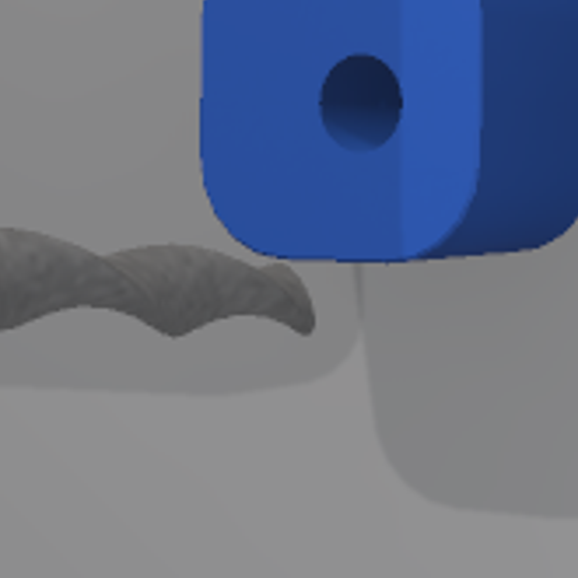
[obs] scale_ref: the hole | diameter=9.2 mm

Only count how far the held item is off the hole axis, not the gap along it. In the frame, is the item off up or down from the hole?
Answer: down
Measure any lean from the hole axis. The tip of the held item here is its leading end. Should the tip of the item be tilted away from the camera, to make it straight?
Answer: Yes
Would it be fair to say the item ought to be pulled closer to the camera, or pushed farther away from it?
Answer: pushed
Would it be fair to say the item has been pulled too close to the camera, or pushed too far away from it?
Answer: pulled
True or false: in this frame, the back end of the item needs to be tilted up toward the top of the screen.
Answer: False
